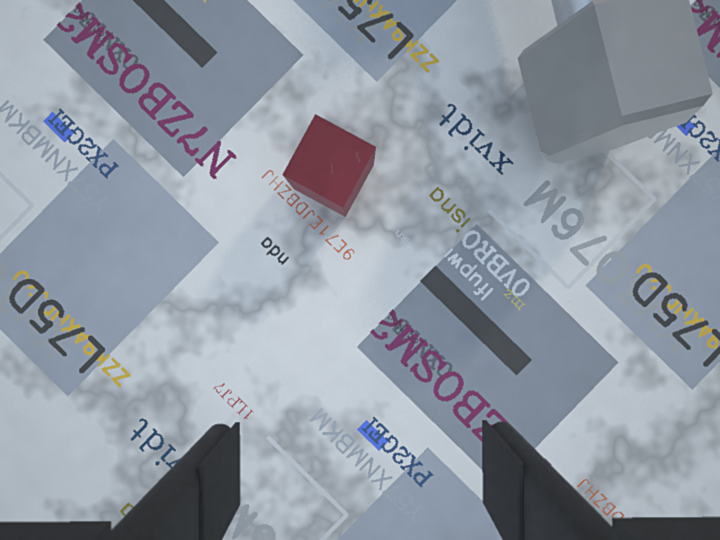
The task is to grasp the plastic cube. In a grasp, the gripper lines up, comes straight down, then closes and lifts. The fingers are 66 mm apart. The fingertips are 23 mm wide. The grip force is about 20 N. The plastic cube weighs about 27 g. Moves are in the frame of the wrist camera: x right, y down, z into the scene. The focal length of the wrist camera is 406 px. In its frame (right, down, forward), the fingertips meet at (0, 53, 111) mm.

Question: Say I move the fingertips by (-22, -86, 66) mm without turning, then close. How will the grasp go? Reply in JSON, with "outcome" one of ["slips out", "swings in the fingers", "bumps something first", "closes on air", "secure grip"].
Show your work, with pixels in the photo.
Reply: Open fingertips: (234, 193) and (385, 192)
Their height above the table: 37 mm
Way in: clear.
Between the pads: nothing. They close 5 mm short of it.
Answer: {"outcome": "closes on air"}
